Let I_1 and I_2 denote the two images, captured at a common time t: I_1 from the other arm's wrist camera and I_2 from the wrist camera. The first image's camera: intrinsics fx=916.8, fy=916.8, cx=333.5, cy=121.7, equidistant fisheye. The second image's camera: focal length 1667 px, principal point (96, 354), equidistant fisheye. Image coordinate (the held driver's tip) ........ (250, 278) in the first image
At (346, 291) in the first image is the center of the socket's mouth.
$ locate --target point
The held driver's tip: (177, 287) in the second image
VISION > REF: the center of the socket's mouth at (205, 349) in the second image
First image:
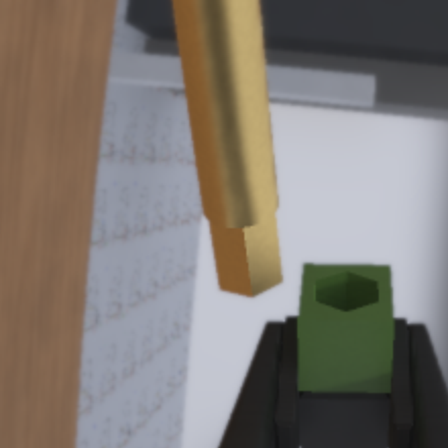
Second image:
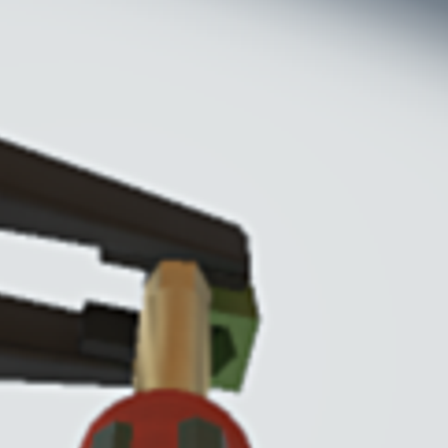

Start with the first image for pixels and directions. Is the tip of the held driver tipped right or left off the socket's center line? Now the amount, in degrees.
4° right
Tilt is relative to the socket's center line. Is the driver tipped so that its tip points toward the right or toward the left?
Its tip points toward the right.
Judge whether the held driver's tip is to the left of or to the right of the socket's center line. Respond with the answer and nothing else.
left
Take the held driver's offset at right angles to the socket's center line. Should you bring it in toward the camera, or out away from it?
Out away from it
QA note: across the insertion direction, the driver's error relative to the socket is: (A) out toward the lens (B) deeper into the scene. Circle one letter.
A
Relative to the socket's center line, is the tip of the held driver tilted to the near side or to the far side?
far side
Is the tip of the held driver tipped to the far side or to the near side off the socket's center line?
far side
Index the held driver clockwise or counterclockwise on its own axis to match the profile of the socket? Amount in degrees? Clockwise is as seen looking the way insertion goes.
10° clockwise
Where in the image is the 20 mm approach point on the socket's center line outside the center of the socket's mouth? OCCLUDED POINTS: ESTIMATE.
(349, 143)
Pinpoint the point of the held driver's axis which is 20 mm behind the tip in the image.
(230, 124)
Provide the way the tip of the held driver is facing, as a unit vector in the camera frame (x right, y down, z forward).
[0.05, 0.88, 0.48]
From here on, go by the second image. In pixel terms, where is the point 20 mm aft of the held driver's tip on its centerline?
(173, 353)
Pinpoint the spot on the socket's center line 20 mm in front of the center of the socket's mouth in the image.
(215, 428)
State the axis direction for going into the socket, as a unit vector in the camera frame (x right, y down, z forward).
[-0.01, -0.48, 0.88]
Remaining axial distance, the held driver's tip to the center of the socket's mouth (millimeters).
5.9 mm
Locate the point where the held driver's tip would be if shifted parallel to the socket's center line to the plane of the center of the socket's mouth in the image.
(174, 267)
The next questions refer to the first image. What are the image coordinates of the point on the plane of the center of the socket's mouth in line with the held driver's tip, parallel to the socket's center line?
(252, 320)
